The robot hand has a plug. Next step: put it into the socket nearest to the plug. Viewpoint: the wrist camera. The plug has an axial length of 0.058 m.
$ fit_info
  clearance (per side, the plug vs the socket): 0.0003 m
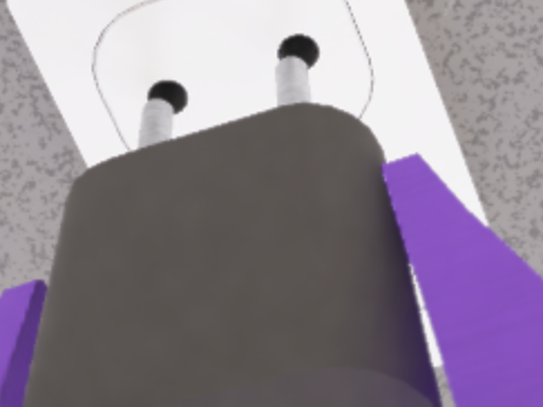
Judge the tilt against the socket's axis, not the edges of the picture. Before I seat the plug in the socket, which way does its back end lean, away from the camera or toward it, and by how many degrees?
Away from the camera, by 4.4 degrees.
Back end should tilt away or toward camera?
toward
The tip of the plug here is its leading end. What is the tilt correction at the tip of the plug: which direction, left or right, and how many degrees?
Left, 1.5°
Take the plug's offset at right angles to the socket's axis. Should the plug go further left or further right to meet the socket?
right
